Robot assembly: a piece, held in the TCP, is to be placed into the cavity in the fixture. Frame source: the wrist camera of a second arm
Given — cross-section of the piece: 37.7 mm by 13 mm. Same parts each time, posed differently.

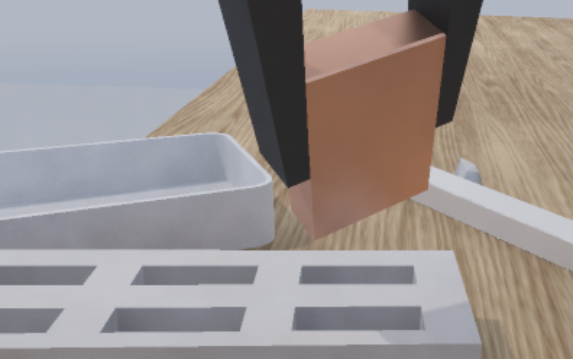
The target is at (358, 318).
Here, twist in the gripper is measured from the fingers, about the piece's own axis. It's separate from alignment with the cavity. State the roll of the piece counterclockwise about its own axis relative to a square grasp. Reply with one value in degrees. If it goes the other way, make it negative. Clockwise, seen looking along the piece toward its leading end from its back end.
0
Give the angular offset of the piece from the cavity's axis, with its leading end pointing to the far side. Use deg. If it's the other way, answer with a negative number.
25
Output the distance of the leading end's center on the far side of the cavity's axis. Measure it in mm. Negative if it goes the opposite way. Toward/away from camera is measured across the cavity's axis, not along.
6.0
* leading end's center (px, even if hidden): (361, 201)

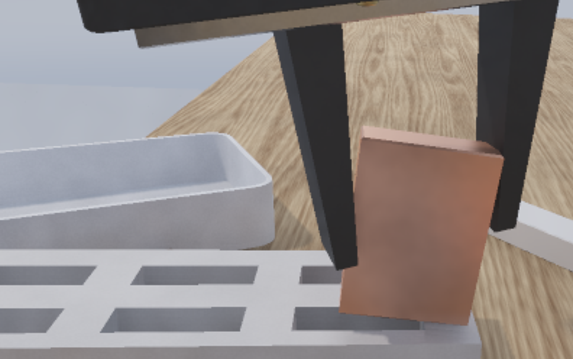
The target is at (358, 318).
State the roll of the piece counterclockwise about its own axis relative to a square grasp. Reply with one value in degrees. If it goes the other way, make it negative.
-18
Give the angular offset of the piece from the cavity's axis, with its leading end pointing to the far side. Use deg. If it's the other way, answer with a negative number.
-1
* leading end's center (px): (402, 309)

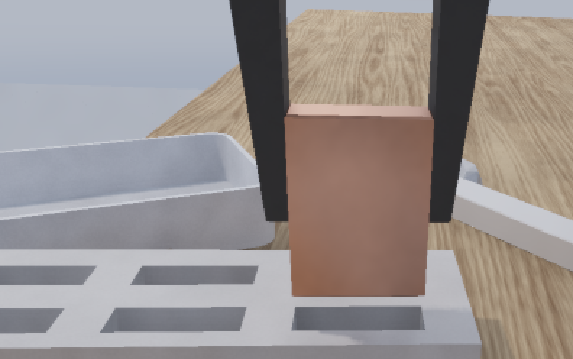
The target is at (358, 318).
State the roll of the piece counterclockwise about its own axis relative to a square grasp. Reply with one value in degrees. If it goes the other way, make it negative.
0
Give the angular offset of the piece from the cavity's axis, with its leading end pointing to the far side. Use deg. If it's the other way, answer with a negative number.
0
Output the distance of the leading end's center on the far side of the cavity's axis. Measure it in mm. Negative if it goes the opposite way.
0.0
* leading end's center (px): (358, 286)
